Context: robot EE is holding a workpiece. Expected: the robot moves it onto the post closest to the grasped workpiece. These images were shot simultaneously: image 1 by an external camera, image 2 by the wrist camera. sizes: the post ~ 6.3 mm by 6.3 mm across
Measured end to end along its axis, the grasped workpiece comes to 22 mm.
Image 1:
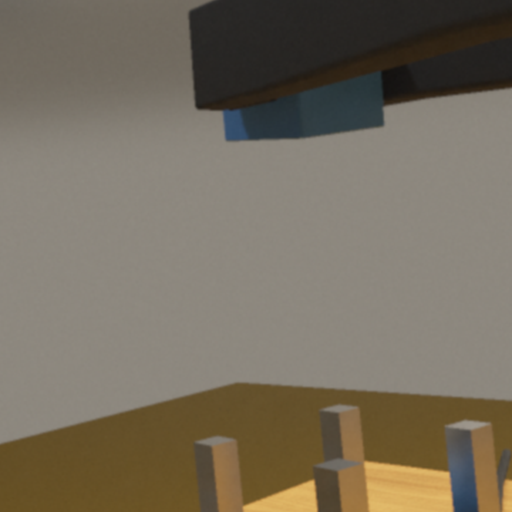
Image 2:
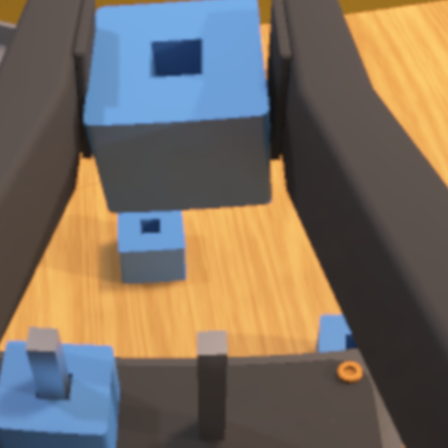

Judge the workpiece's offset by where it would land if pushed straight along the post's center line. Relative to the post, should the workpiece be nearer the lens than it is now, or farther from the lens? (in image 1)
Farther

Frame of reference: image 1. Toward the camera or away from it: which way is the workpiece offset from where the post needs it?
Toward

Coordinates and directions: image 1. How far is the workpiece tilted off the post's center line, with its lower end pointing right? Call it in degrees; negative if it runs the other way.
-1

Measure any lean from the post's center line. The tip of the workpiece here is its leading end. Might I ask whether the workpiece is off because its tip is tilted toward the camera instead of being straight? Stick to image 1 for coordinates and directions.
No

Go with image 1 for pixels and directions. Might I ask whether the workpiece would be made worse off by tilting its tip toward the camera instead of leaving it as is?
No
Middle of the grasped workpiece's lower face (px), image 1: x=303, y=134
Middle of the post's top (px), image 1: x=339, y=408
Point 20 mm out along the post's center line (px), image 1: x=330, y=320
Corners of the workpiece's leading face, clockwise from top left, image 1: x=223, y=141, x=305, y=130, x=387, y=126, x=301, y=139
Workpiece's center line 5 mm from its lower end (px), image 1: x=302, y=111
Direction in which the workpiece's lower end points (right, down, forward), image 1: [0.10, 0.98, 0.14]
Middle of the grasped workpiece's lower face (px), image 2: x=189, y=150
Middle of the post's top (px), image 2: x=212, y=342
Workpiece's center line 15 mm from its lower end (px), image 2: x=180, y=89
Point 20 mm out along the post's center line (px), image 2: x=212, y=289
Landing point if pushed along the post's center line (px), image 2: x=194, y=348
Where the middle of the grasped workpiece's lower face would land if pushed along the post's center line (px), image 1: x=331, y=412

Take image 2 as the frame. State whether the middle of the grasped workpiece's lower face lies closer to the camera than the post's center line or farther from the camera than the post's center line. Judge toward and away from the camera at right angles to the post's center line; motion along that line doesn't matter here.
Closer
